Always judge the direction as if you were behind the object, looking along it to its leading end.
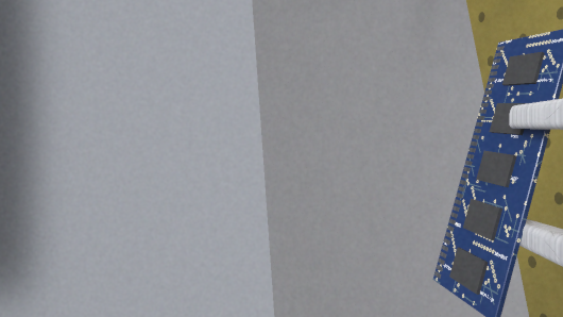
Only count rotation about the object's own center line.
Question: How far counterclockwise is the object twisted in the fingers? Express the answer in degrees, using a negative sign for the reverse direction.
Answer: -17
